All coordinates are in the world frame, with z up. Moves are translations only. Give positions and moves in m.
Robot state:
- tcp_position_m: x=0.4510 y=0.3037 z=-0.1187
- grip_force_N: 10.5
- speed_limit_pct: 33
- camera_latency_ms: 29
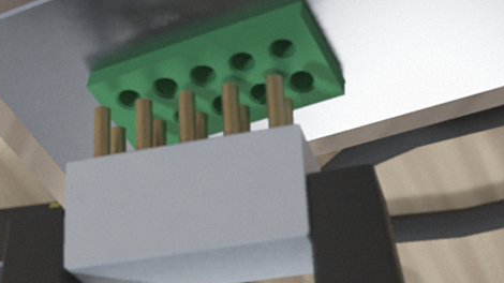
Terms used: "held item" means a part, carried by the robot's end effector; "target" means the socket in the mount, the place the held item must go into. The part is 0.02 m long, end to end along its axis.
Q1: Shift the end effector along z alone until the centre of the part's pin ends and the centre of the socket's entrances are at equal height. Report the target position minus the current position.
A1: x=0.0000 y=0.0000 z=-0.0038
